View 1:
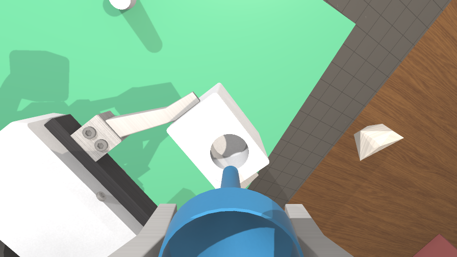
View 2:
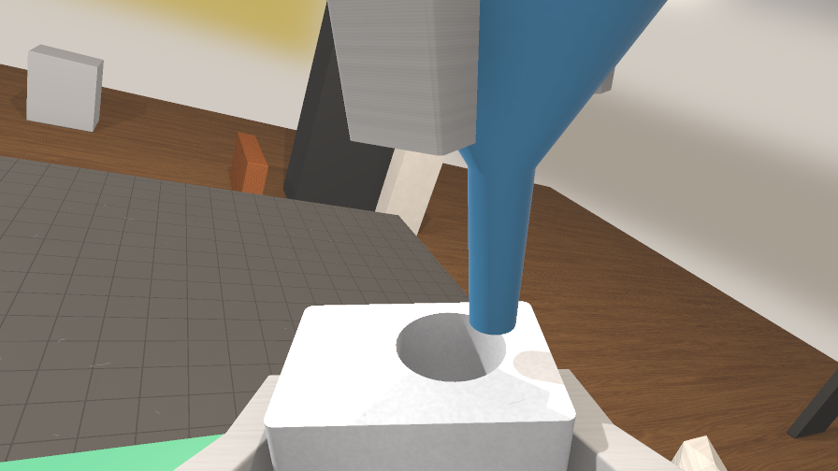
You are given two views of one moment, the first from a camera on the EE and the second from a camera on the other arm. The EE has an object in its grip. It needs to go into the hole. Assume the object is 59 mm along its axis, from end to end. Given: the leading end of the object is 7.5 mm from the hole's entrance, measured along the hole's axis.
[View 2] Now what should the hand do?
Move the object 7 mm left. Then push it straight in.
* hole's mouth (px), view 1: (229, 152)
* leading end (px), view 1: (230, 172)
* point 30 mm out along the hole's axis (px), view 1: (229, 180)
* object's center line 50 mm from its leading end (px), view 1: (230, 248)
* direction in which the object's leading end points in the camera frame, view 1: [0.01, -0.27, 0.96]
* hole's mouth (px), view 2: (450, 343)
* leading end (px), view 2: (492, 321)
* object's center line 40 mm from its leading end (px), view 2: (507, 57)
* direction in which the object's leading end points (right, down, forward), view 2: [0.02, 0.91, 0.41]
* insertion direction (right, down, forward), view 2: [0.02, 0.91, 0.41]
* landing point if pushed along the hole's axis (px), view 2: (490, 358)
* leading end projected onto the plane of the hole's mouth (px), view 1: (230, 166)
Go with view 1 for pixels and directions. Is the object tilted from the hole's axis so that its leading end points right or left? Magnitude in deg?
left, 0.1°
